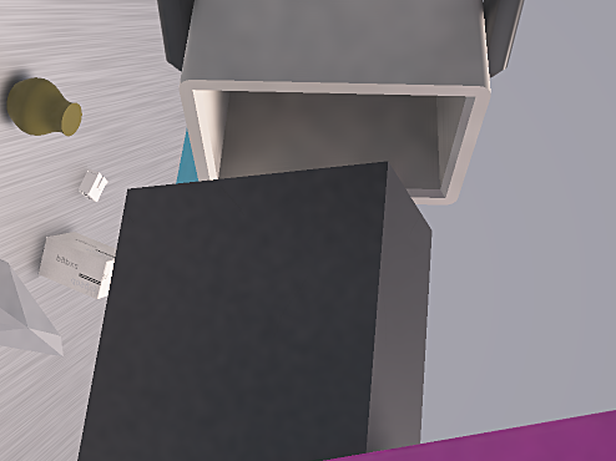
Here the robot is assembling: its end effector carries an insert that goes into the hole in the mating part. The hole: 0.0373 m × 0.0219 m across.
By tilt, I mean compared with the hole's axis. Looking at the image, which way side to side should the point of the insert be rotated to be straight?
Left

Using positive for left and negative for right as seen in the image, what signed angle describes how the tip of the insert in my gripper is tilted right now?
-2°

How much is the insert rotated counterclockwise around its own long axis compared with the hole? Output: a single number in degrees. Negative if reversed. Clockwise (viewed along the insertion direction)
22

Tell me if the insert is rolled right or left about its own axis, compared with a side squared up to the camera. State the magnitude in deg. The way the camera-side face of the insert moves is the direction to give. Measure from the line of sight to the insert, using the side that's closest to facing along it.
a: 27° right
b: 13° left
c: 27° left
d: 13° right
c

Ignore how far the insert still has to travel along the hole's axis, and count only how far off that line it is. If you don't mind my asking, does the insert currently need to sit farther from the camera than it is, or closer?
farther

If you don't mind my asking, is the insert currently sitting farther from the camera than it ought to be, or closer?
closer

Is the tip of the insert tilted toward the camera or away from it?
toward

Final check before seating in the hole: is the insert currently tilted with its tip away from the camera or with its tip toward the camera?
It is tilted with its tip 12° toward the camera.

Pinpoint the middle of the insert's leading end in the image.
(280, 209)

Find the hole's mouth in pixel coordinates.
(329, 148)

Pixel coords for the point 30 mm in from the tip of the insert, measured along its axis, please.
(254, 429)

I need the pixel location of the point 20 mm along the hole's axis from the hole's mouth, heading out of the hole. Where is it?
(324, 260)

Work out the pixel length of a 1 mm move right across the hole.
6.5

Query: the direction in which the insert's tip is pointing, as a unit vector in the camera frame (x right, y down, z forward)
[0.12, -0.95, 0.28]

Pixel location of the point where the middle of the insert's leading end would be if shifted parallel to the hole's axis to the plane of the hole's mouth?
(288, 122)

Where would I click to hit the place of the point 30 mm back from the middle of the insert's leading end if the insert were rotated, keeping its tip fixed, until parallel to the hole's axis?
(263, 419)
